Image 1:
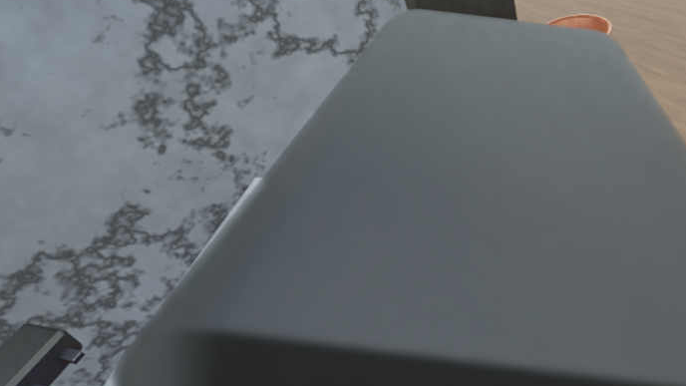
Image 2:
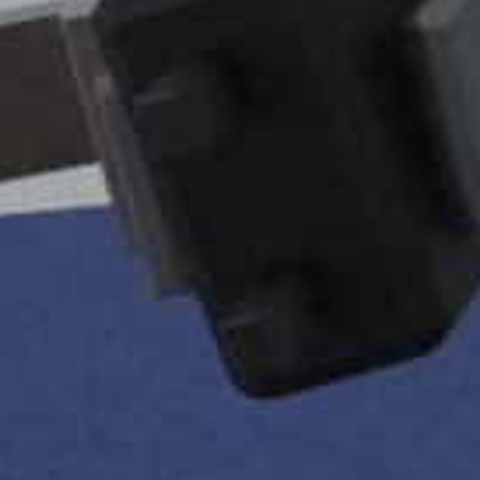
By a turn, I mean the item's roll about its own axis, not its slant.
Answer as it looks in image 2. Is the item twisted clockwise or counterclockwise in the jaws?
Counterclockwise

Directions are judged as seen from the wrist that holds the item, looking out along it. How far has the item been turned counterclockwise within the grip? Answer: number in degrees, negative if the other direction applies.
-6

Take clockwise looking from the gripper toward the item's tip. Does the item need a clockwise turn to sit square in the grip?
No
